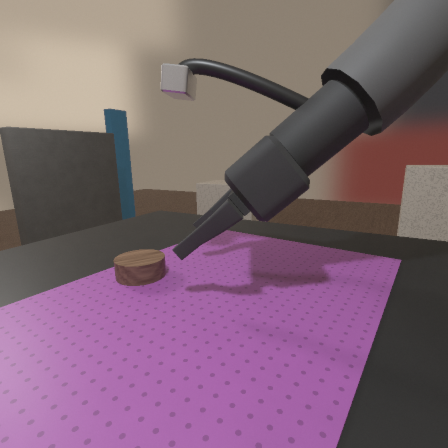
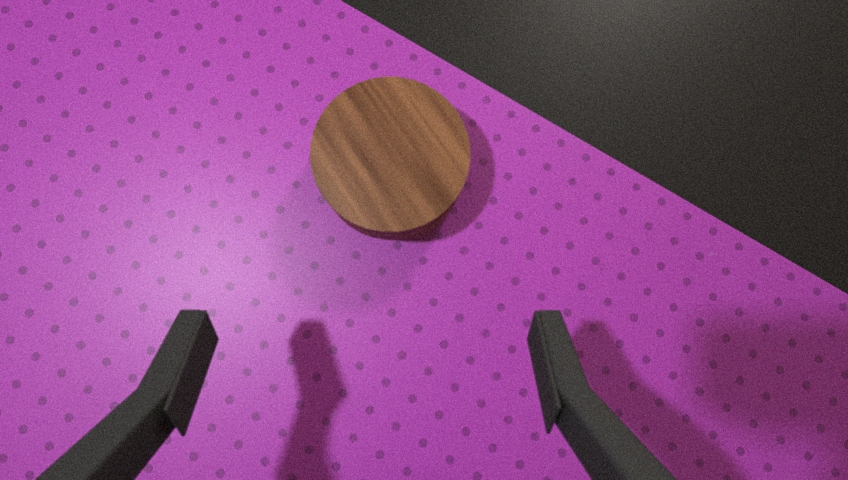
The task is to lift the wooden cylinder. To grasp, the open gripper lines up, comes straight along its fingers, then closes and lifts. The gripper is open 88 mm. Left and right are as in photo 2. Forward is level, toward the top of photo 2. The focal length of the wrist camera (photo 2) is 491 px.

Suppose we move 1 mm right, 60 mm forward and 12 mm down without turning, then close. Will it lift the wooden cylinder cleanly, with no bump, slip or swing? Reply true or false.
false

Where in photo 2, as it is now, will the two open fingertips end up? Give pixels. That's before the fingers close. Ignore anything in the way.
(242, 129) and (519, 132)

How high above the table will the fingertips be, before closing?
33 mm

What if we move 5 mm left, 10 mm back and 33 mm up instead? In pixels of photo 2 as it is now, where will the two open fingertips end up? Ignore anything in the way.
(121, 382) and (546, 381)

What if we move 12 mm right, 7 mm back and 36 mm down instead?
(288, 341) and (539, 341)
